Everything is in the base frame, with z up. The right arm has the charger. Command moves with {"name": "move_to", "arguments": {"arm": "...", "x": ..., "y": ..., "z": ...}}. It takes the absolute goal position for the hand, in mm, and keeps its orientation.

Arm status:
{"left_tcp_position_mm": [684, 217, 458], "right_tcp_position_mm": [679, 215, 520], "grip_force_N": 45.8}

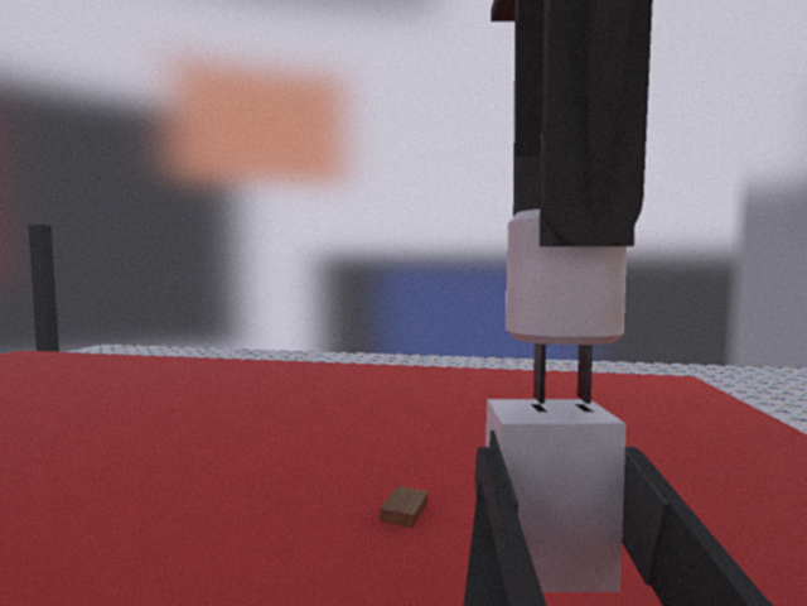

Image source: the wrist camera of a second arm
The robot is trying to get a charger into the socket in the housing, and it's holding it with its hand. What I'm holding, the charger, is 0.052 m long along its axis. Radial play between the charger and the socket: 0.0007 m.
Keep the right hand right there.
{"name": "move_to", "arguments": {"arm": "right", "x": 679, "y": 215, "z": 520}}

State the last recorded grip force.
45.8 N
